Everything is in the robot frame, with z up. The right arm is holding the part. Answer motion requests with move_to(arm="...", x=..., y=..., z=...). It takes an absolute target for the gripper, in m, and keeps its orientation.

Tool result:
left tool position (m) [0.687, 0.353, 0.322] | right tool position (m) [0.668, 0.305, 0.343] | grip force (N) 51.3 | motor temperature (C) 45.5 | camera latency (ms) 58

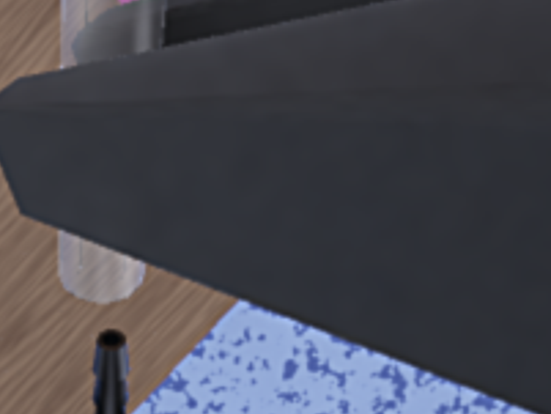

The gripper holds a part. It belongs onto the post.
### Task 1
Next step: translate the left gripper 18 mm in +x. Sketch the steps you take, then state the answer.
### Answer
Now at [0.687, 0.353, 0.322]
Move by [0.018, 0.000, 0.000]
x: 0.687 + 0.018 = 0.705
y: 0.353 + 0.000 = 0.353
z: 0.322 + 0.000 = 0.322
Answer: move_to(arm="left", x=0.705, y=0.353, z=0.322)
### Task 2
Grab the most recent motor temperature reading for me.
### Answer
45.5 C
